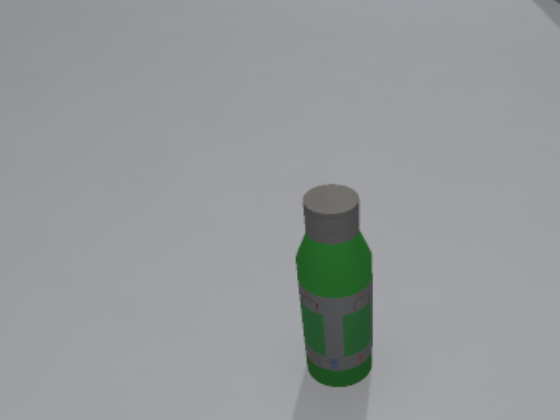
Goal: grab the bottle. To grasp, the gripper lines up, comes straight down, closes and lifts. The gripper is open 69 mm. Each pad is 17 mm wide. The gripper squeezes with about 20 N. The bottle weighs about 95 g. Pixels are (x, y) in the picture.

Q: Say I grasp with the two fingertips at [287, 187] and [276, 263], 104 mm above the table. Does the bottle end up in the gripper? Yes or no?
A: No
